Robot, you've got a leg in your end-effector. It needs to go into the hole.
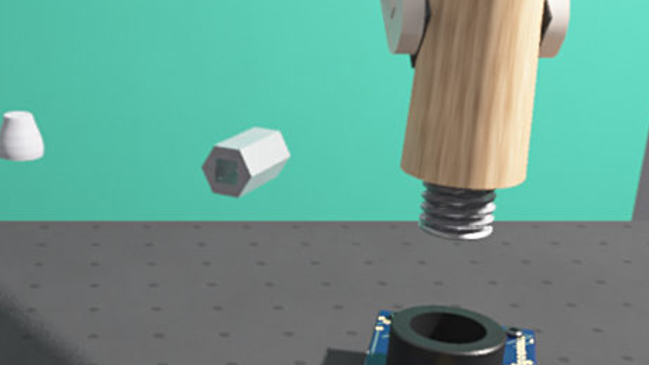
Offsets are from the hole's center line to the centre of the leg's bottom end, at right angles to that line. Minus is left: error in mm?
-1 mm

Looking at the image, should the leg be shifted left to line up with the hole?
No
